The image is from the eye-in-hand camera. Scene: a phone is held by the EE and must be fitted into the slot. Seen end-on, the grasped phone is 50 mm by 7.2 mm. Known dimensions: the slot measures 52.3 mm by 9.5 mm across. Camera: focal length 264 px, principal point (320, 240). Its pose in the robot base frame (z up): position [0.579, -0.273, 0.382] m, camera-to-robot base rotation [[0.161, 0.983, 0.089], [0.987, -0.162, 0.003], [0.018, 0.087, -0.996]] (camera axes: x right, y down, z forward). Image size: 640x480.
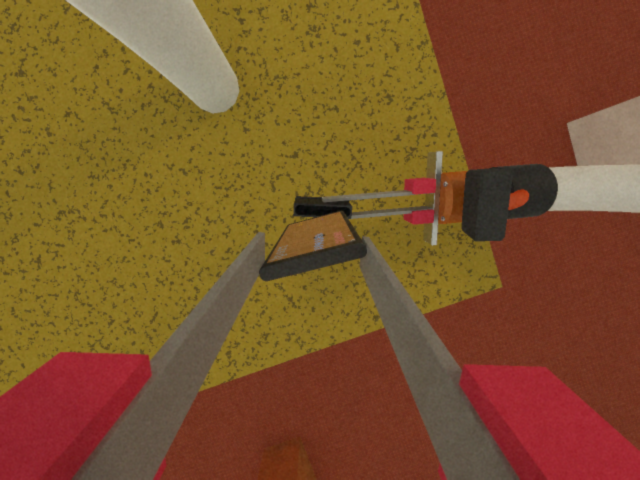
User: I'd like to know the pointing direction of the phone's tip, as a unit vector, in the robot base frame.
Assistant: [-0.15, 0.04, -0.99]
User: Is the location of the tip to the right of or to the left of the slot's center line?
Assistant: left
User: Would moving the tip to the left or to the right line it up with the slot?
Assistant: right
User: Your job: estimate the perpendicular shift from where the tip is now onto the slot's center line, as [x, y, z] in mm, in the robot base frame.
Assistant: [-2.4, 7.1, 0.7]
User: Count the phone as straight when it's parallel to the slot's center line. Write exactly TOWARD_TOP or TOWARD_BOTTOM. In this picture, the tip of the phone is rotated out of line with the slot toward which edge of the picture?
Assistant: TOWARD_BOTTOM
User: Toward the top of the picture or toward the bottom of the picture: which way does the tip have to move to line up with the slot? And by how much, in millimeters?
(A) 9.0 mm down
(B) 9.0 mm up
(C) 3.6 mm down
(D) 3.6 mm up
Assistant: D
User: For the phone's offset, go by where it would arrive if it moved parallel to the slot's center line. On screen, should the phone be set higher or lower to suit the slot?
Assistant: higher
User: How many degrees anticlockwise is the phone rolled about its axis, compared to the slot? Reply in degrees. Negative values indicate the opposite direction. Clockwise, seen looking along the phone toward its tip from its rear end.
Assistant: 17
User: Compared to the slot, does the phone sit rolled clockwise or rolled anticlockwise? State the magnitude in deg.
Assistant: 17° anticlockwise
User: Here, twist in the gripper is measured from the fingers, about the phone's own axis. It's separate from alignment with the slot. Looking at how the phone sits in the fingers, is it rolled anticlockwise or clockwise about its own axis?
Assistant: anticlockwise
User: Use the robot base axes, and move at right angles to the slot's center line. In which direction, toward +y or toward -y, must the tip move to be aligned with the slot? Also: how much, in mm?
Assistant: 7.1 mm +y
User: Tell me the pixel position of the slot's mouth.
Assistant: (322, 211)
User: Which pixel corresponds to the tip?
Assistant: (315, 221)
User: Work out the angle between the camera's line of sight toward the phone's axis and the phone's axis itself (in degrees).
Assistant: 10
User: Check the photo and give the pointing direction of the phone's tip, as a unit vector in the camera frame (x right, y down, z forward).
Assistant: [0.00, -0.24, 0.97]
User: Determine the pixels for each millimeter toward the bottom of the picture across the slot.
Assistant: 1.1
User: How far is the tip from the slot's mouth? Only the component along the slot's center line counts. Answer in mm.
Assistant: Can't tell exactly from nearly end-on: about 13 to 39 mm. A look from the side would help.
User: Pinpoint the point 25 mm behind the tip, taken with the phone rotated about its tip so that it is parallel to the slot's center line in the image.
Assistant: (315, 228)
